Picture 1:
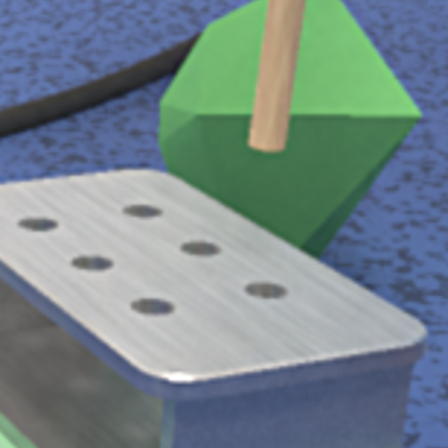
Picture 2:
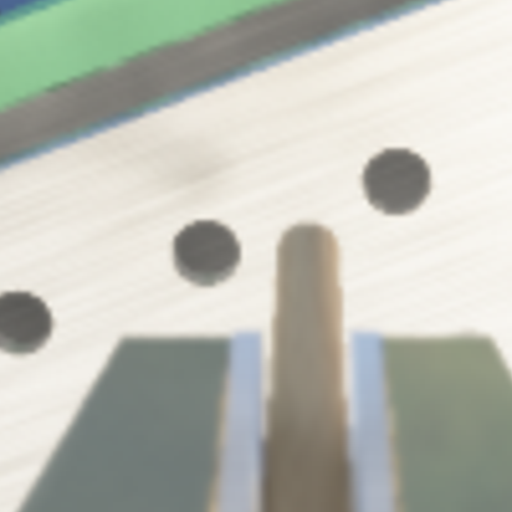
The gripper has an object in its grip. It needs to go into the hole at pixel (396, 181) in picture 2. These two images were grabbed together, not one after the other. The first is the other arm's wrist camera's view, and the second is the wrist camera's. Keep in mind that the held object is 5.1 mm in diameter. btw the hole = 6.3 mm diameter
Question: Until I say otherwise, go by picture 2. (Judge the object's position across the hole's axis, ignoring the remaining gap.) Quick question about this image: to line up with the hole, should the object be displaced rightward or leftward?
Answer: It should be displaced rightward.

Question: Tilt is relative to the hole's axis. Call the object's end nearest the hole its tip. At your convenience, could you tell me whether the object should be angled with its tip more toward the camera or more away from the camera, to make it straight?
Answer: Toward

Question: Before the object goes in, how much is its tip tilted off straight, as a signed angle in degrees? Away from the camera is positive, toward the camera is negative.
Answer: +3°

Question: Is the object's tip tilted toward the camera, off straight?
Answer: No.
